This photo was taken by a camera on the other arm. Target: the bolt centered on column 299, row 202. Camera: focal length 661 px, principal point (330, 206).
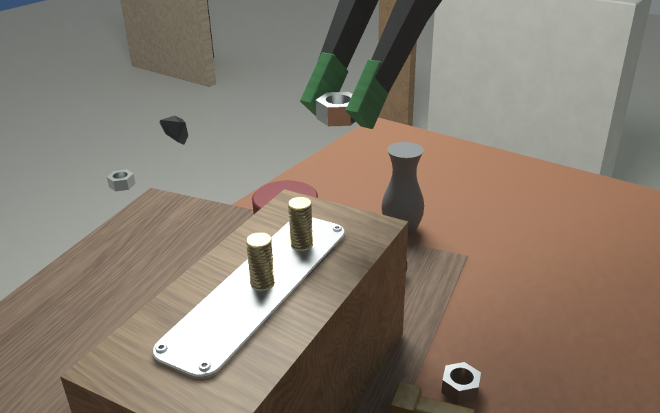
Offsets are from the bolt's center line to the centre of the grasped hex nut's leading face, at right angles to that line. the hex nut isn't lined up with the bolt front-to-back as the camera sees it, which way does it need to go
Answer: forward, toward the camera
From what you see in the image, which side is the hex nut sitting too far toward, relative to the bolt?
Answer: The right
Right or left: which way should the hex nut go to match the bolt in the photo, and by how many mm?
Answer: Left, 20.6 mm
